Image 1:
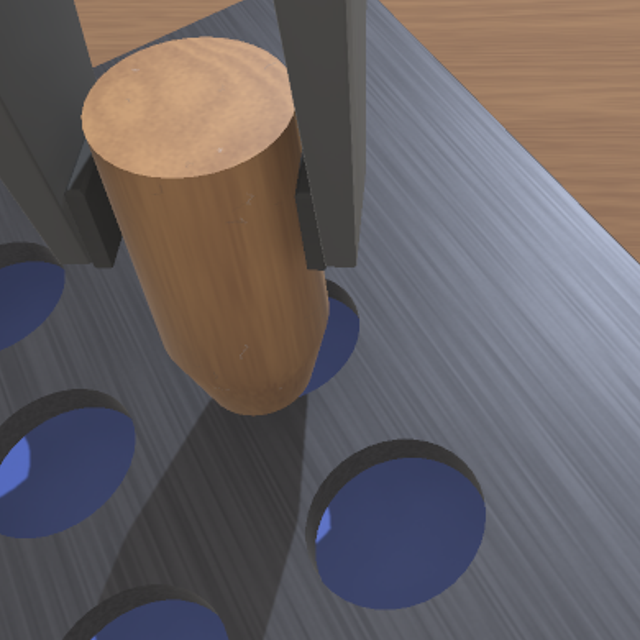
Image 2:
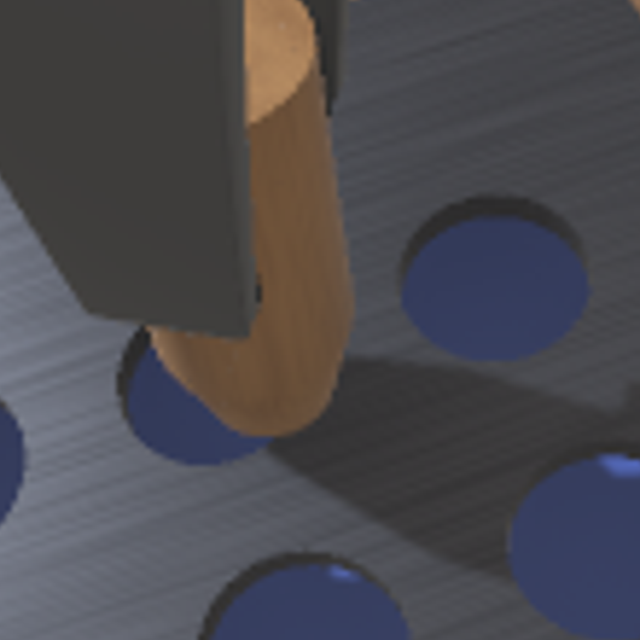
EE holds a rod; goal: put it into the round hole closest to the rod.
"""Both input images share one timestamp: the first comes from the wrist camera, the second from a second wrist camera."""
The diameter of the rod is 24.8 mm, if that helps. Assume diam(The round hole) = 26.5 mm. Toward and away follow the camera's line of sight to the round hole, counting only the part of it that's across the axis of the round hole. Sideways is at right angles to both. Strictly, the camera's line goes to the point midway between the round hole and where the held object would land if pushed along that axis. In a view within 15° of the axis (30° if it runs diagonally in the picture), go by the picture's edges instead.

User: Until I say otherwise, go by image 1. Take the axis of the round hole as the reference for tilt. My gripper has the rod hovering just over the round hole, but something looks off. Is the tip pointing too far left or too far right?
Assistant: Too far left.

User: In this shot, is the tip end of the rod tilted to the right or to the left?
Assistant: It's tilted to the left.

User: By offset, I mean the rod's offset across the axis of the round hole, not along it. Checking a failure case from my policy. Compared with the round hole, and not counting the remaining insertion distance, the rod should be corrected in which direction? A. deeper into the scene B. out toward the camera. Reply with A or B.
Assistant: A

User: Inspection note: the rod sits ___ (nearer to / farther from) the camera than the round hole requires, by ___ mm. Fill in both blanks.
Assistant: Nearer to, 7.7 mm

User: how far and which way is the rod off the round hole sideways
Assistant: 5.7 mm left

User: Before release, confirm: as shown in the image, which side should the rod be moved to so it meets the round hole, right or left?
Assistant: Right

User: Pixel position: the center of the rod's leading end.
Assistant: [259, 370]

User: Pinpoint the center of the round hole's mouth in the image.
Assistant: [282, 335]

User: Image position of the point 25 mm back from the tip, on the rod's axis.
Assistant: [233, 270]

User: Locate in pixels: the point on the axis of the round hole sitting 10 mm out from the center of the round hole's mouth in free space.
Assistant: [265, 299]

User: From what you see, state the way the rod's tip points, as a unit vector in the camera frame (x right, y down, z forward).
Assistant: [-0.02, 0.64, 0.77]

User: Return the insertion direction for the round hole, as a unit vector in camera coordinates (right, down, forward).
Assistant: [0.13, 0.63, 0.76]

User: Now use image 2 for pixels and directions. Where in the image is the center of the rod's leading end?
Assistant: [270, 382]

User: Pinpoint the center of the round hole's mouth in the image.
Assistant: [211, 373]

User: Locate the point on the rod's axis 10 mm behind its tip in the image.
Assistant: [258, 336]

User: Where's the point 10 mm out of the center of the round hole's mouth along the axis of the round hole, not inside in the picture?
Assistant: [193, 338]

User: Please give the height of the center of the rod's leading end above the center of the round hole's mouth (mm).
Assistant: 3.9

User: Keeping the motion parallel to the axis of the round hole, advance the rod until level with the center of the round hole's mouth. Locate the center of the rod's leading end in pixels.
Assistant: [275, 394]

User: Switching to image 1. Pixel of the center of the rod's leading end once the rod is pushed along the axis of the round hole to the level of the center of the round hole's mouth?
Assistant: [266, 383]
